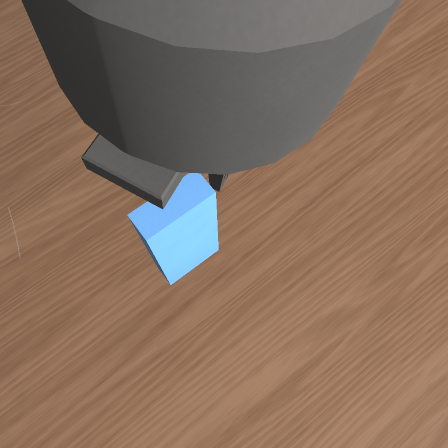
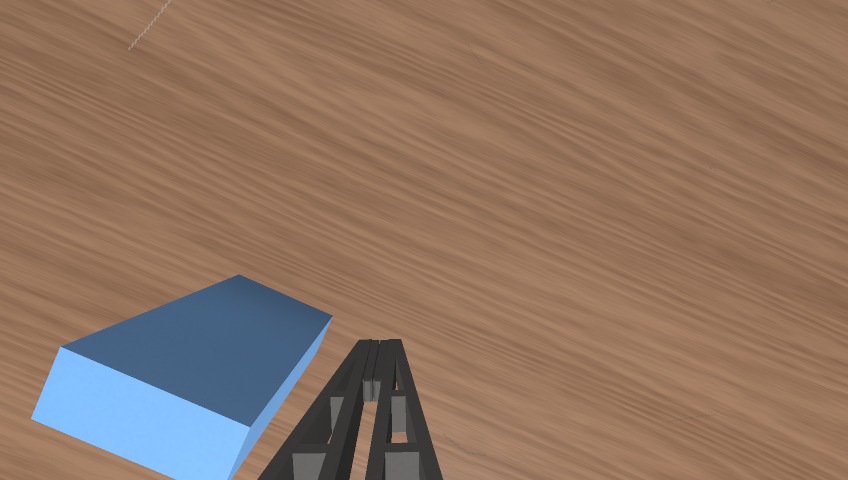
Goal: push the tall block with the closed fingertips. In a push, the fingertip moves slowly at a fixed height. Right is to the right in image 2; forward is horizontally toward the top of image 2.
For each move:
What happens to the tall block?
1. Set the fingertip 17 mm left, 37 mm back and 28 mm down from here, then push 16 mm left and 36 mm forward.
It slides, and turns counterclockwise by about 25° (seen from above).
